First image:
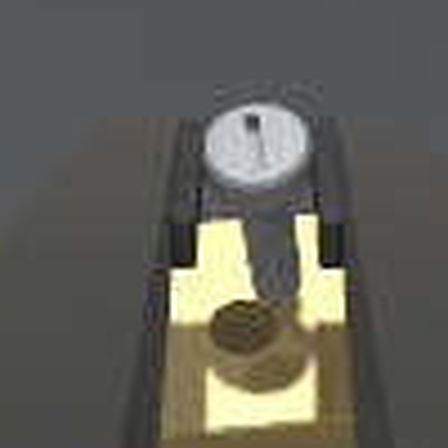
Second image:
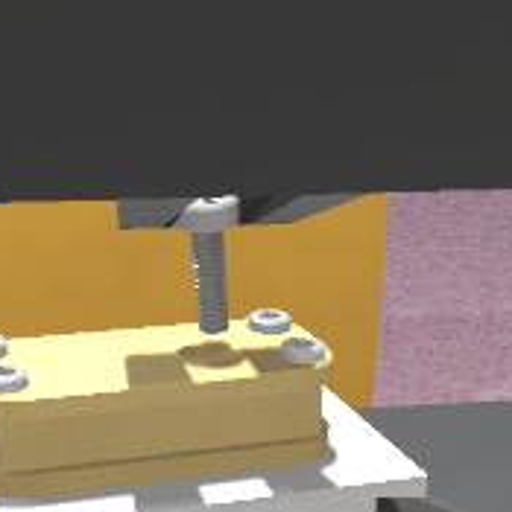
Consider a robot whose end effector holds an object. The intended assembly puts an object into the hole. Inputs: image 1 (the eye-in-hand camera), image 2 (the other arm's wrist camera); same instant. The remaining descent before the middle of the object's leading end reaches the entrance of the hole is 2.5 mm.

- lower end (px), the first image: (277,282)
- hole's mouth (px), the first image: (243,327)
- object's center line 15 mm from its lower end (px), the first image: (261,182)
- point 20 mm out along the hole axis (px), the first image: (242,182)
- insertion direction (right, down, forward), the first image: [-0.04, 0.66, 0.75]
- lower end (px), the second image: (214,328)
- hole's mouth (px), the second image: (198,352)
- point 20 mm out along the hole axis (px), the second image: (200,220)
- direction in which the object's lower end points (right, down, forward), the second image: [0.05, 0.84, 0.54]
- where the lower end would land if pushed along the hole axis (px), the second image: (213,343)
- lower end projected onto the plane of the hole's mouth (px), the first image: (277,298)

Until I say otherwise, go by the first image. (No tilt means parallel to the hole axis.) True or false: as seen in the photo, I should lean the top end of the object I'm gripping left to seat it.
False

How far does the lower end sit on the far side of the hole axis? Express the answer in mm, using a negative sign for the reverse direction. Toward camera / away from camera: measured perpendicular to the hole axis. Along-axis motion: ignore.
3.4

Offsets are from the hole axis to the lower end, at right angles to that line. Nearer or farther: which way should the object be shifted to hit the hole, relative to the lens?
Nearer

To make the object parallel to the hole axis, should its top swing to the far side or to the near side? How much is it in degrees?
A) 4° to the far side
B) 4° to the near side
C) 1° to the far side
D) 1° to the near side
A

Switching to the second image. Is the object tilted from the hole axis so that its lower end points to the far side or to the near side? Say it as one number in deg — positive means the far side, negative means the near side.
5

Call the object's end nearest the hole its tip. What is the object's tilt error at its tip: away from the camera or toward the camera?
The tip is off by 5° away from the camera.
